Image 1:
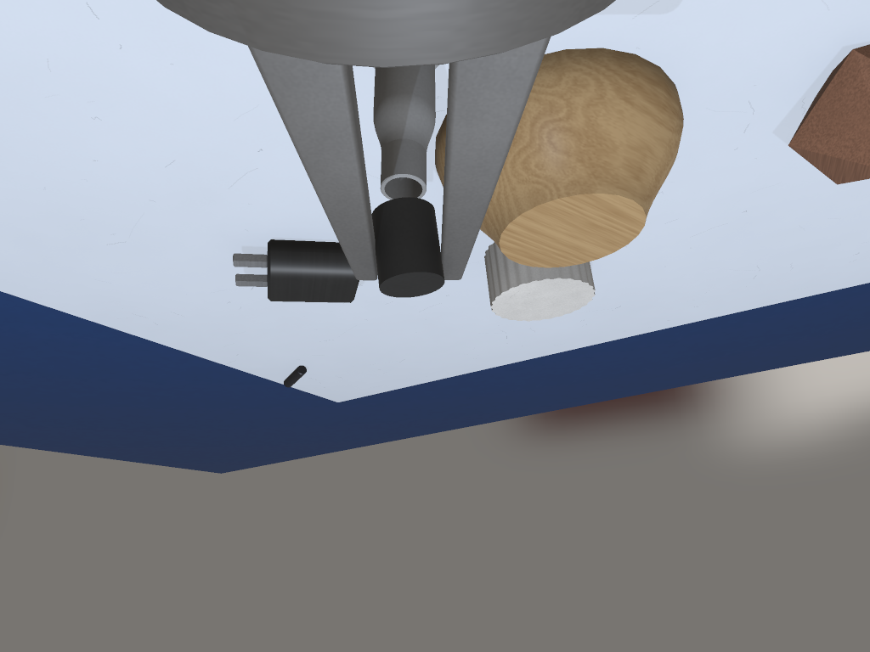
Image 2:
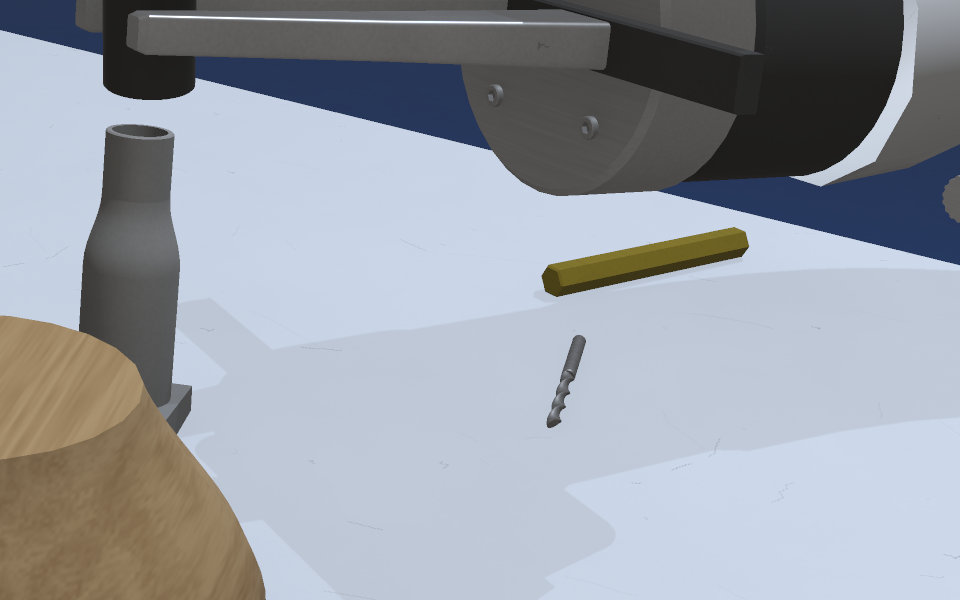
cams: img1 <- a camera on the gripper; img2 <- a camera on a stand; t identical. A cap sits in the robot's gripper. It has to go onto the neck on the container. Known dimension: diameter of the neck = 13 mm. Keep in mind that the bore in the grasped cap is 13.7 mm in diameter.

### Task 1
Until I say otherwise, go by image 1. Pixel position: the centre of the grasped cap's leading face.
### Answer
(403, 212)

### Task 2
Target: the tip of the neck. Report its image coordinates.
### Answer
(403, 189)

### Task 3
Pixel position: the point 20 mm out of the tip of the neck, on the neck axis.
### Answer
(402, 250)

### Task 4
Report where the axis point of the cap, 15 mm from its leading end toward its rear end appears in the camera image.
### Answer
(409, 263)

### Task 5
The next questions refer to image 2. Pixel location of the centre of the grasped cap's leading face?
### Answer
(149, 85)

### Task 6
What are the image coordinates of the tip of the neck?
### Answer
(140, 130)

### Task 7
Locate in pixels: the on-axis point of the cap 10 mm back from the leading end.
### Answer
(149, 34)

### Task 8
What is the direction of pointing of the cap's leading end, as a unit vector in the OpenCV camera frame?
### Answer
[-0.08, 0.90, 0.42]

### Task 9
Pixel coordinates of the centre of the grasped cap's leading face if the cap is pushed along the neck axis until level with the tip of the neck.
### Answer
(146, 130)

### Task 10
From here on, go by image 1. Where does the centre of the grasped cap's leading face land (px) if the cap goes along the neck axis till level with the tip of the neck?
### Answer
(403, 186)

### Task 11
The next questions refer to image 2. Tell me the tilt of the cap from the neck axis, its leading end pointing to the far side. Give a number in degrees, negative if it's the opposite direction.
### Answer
9.2

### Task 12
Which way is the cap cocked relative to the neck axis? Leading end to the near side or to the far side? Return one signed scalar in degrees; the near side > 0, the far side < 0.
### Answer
-9.2

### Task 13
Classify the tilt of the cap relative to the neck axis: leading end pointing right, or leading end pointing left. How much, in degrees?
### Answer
3.2° right

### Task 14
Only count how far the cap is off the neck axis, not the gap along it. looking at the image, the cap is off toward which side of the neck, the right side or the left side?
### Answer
the right side

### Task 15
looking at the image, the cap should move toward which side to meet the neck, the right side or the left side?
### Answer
the left side
